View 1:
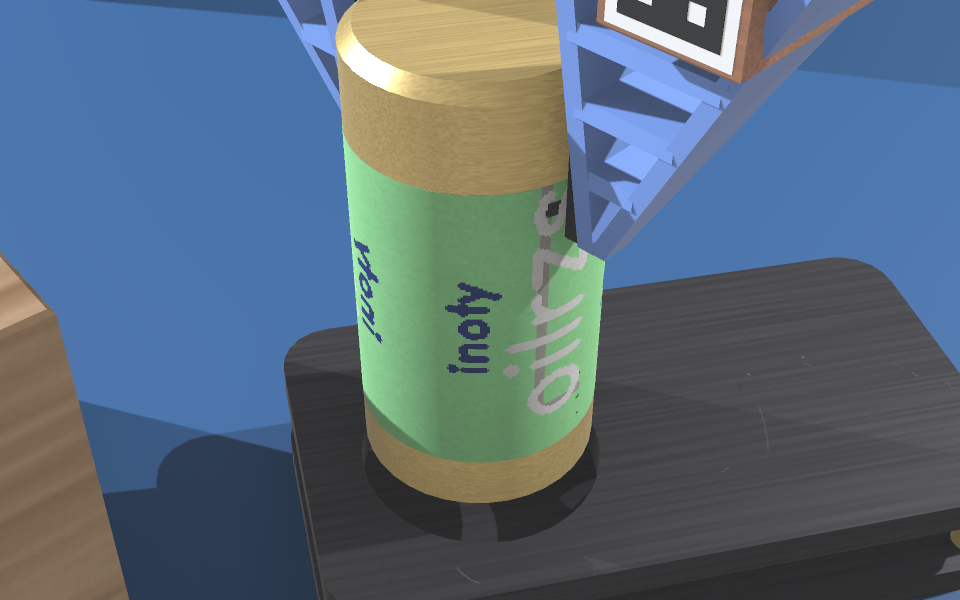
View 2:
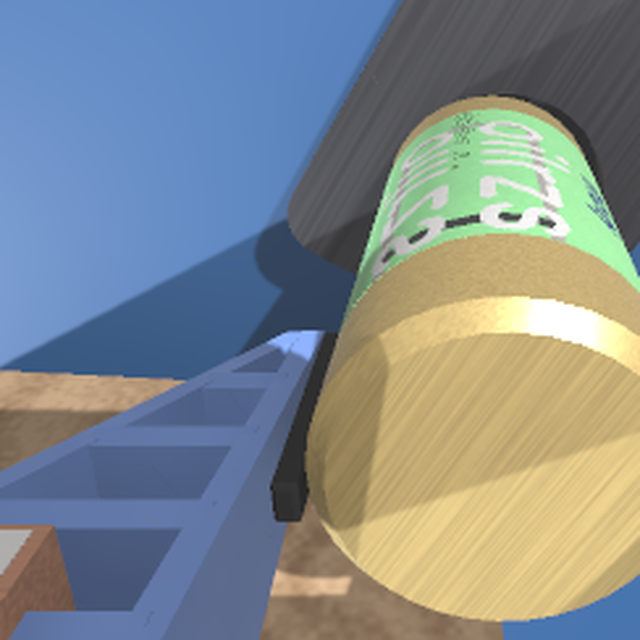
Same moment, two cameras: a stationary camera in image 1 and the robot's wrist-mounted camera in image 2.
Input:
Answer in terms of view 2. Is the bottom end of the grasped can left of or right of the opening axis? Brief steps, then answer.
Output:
Leading end at (489, 189), opening at (501, 194)
Gap along the axis ≈ 1.9 mm
Pushed straight in, it lands at (489, 186)
Its miss has a component of 10.8 px left
Scale that way ≈ 5.5 px/mm
Offset = 10.8 / 5.5 = 2.0 mm
Answer: Left

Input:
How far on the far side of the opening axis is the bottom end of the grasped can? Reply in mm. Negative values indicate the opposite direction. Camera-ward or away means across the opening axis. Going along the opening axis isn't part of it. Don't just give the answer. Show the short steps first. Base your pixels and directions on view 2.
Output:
View 2: leading end at (489, 189), opening at (501, 194)
View 1: leading end at (478, 426), opening at (481, 447)
Let g be the gap along the axis, d the offset away from view 2's camera, and s the offset to the right in view 2
s ≈ -2.0 mm
In view 2 it looks -1.2 mm out along the axis: 0.37 g + 0.93 d + 0.02 s = -1.2
In view 1 it looks 3.3 mm out along the axis: 0.67 g - 0.63 d - 0.4 s = 3.3
Solving: g = 1.9 mm, d = -2.0 mm
Answer: -2.0

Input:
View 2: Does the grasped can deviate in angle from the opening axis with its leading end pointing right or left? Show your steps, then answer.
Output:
Leading end at (489, 189)
50 mm back along its center line: (498, 348)
If it were straight, that would be at (514, 347)
The difference has a component of 16.2 px left
At about 8.79 px/mm, that's 16.2 / 8.79 = 1.8 mm
Its tail end leans asin(1.8 / 50) = 2° that way, so its leading end points right
Answer: Right
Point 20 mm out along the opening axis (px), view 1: (485, 355)
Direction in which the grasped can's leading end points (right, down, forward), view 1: [0.00, 0.77, 0.64]
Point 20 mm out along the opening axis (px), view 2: (510, 241)
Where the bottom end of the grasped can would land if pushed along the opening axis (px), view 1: (478, 434)
